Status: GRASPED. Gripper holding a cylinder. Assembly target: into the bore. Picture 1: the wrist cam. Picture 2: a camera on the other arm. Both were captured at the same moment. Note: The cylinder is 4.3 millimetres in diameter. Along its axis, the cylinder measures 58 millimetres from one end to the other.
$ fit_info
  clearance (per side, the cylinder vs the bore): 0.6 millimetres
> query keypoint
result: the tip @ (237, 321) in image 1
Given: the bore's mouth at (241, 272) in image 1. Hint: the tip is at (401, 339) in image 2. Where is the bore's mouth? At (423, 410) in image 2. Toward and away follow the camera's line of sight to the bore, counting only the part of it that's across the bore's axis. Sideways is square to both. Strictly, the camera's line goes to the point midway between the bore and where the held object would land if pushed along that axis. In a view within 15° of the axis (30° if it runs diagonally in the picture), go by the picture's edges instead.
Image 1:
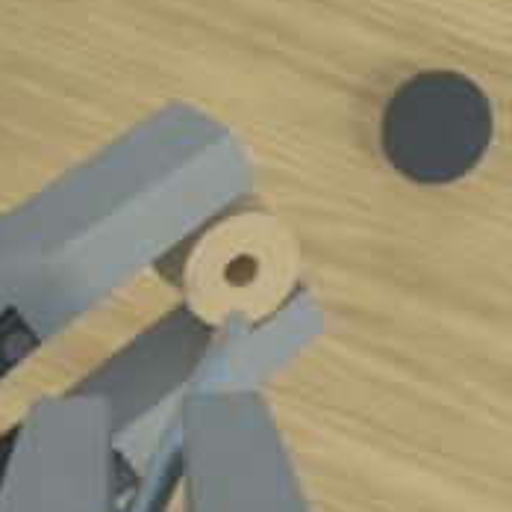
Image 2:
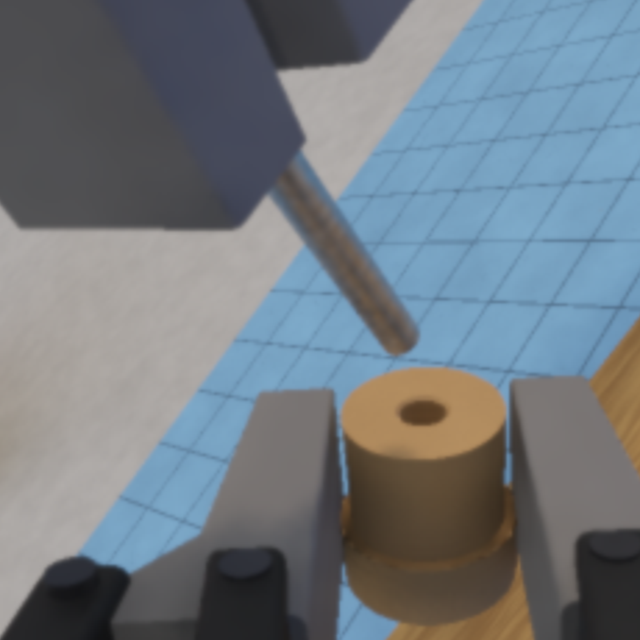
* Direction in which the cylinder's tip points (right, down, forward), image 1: [0.28, -0.56, 0.78]
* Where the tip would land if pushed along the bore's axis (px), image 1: (208, 282)
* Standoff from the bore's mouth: 12.6 mm
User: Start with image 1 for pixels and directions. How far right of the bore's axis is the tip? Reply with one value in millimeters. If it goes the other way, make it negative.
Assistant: -5.0
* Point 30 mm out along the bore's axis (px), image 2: (410, 155)
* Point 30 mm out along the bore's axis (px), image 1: (321, 371)
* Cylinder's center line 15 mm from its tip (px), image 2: (345, 259)
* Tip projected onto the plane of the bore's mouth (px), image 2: (407, 437)
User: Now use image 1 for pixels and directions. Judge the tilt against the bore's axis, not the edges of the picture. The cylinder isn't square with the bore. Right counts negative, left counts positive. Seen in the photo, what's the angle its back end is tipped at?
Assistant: 24°
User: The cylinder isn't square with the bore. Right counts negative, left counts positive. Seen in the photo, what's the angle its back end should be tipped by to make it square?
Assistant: -24°
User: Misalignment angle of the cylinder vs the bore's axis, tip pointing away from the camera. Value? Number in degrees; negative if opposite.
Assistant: 23
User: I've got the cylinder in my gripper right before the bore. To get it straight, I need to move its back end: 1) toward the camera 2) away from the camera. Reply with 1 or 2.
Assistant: 2
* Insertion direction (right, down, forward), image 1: [-0.28, -0.60, 0.75]
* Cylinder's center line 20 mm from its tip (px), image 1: (205, 386)
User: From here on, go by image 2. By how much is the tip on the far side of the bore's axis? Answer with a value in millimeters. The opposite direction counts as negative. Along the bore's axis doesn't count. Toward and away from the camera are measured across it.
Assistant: -5.2
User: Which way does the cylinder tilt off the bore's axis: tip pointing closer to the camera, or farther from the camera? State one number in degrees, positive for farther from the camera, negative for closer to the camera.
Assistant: 28
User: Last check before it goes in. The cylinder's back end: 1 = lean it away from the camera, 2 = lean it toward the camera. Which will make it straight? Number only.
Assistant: 1
